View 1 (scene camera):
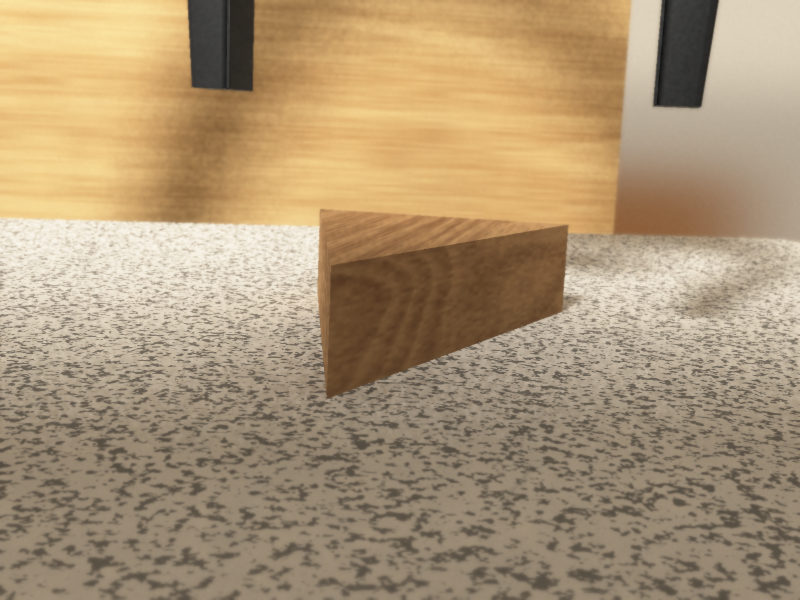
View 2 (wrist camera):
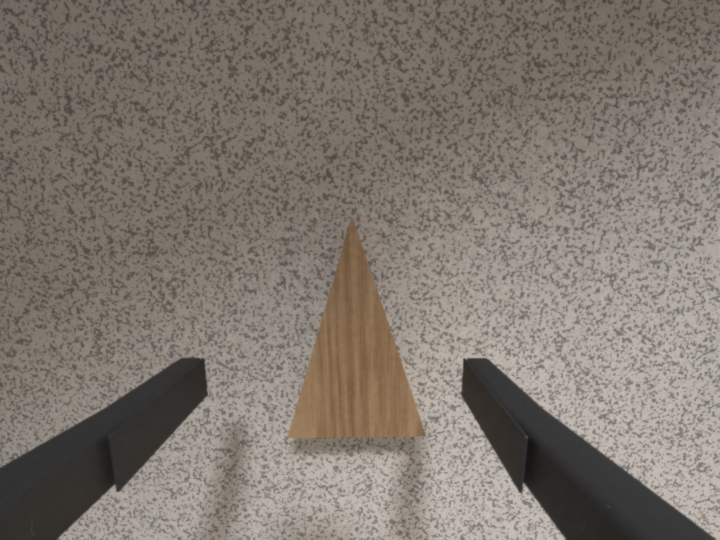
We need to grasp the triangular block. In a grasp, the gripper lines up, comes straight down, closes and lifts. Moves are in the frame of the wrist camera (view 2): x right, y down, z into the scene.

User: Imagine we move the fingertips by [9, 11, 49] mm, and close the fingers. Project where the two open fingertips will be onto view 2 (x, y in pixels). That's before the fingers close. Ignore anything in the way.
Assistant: [271, 362] and [444, 362]

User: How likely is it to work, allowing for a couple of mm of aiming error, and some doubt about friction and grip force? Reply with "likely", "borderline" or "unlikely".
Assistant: likely
